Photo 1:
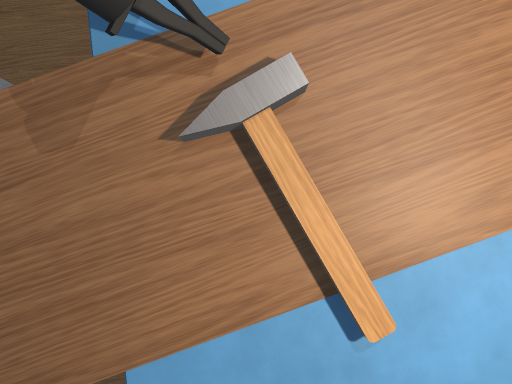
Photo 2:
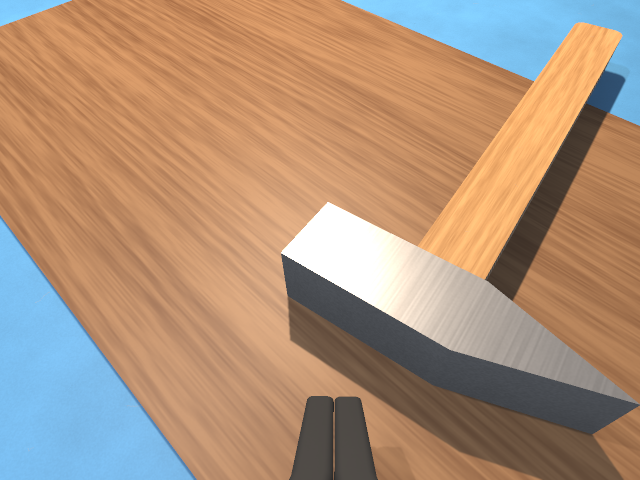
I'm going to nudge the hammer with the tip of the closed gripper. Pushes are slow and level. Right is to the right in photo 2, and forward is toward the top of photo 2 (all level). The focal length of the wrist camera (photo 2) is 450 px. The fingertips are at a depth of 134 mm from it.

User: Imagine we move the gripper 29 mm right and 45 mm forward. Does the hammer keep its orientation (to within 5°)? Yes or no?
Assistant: Yes

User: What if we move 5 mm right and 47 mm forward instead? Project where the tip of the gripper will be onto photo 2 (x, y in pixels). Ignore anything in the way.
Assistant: (345, 279)

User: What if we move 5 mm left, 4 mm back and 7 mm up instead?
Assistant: (317, 419)

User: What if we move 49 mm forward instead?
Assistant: (331, 274)

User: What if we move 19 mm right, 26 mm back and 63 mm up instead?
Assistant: (463, 458)
